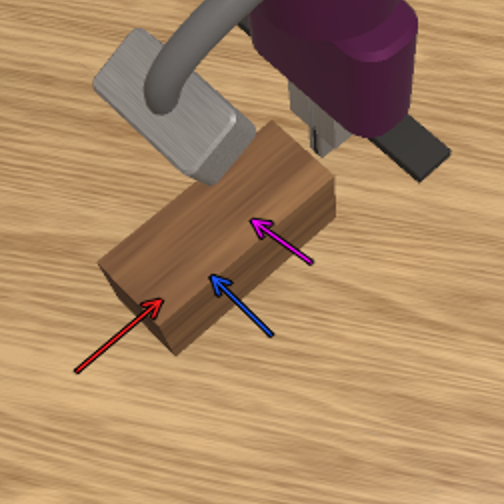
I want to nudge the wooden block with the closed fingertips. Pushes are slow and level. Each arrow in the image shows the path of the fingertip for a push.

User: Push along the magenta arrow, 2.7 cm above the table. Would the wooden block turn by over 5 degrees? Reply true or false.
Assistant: true
